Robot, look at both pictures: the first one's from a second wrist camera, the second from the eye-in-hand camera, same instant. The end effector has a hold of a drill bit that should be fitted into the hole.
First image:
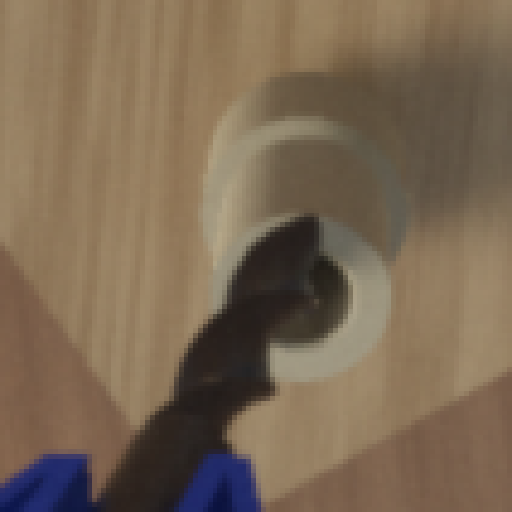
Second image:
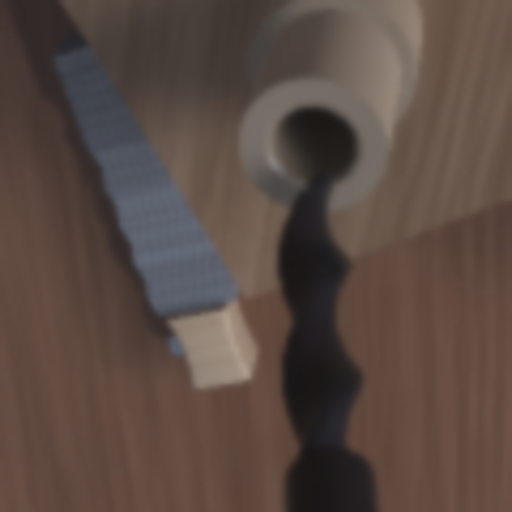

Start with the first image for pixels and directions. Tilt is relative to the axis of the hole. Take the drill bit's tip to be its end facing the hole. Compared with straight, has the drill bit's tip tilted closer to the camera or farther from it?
Farther from the camera.
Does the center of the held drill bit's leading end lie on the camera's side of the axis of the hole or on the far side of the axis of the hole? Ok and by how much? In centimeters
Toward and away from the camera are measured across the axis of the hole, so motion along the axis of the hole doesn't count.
camera's side, 0.5 cm
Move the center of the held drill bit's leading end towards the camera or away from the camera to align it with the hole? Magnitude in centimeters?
away, 0.5 cm
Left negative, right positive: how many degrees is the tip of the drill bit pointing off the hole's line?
8°
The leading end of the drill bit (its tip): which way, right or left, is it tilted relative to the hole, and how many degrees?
Right, 8°
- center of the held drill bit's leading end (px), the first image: (296, 252)
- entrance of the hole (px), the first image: (300, 299)
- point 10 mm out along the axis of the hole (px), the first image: (298, 342)
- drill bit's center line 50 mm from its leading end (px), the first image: (173, 480)
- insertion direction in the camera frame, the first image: [-0.14, -0.34, 0.93]
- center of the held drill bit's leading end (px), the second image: (310, 201)
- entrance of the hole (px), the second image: (313, 147)
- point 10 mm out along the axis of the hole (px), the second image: (303, 187)
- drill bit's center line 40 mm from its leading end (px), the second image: (326, 428)
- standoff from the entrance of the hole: 0.2 cm
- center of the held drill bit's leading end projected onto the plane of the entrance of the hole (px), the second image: (313, 191)
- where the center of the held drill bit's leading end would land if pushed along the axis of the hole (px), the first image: (296, 242)
